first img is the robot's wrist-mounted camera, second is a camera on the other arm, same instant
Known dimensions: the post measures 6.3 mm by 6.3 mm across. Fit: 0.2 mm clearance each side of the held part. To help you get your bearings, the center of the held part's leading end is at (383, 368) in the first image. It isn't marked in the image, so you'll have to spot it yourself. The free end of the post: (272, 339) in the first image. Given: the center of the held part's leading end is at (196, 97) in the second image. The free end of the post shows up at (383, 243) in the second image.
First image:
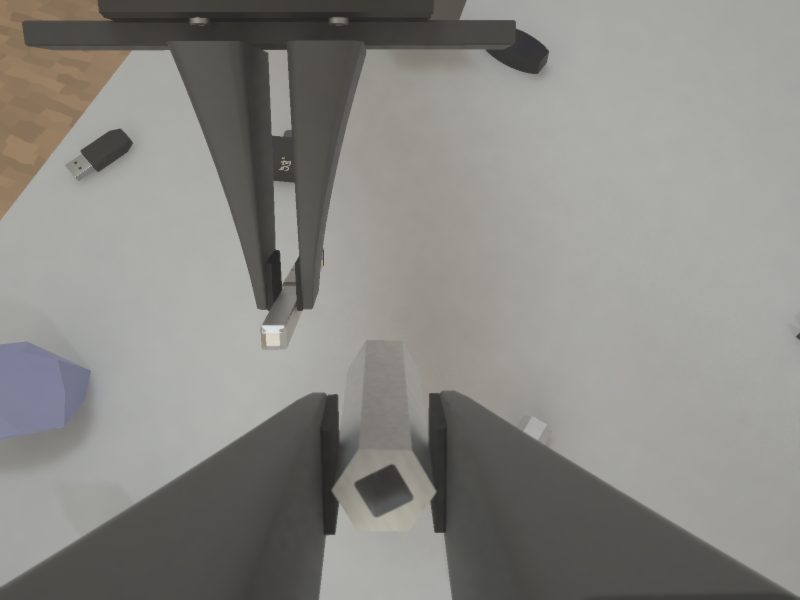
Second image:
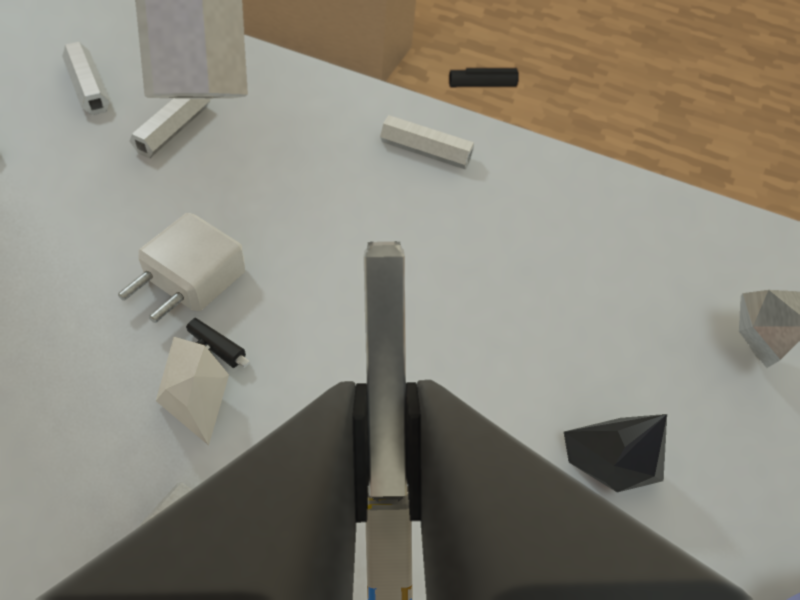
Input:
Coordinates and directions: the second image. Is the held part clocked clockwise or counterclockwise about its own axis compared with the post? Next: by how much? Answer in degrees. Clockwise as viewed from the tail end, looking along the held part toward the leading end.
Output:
Counterclockwise, 27.9 degrees
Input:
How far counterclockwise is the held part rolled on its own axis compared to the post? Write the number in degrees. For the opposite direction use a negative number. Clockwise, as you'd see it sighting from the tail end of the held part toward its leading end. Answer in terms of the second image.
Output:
27.9
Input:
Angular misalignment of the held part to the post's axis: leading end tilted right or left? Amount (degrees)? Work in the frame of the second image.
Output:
0.0 degrees
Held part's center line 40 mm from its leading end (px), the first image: (383, 458)
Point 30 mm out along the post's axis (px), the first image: (250, 386)
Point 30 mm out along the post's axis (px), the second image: (380, 39)
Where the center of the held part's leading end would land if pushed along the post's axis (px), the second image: (208, 246)
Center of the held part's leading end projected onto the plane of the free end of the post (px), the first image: (383, 336)
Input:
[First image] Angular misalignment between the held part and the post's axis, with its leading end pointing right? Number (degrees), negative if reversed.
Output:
0.0
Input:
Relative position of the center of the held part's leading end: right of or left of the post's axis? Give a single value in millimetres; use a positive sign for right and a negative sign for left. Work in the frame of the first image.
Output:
26.2
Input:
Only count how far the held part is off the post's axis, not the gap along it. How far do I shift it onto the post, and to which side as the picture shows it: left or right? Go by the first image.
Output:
26.2 mm to the left
